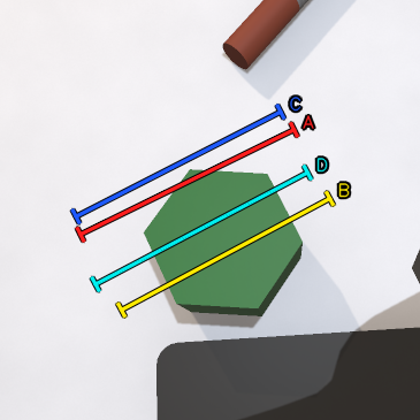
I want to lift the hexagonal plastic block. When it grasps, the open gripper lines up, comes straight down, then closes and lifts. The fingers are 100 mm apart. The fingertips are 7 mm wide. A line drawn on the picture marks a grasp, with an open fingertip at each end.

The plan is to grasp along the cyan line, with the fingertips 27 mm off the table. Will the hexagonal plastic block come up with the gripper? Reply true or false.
true
